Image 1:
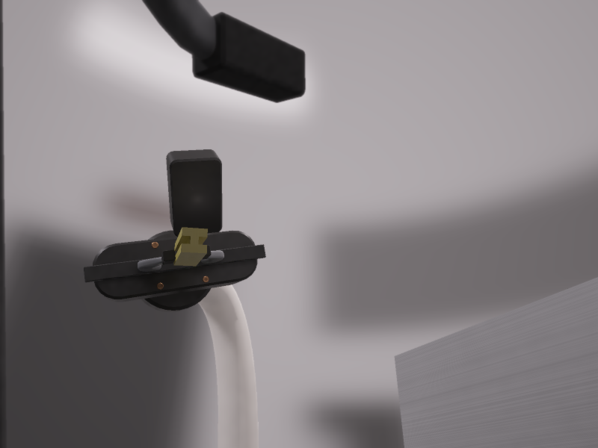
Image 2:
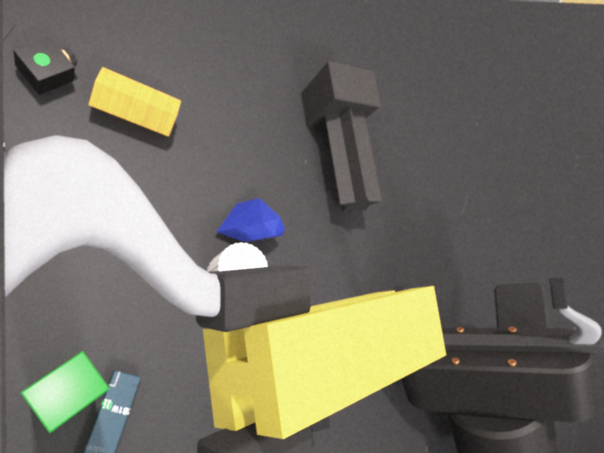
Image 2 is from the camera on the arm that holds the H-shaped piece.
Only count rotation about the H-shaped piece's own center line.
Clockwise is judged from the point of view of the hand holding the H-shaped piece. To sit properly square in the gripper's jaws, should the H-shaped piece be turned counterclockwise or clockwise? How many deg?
Clockwise, 10°
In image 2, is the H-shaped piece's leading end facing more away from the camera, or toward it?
Away
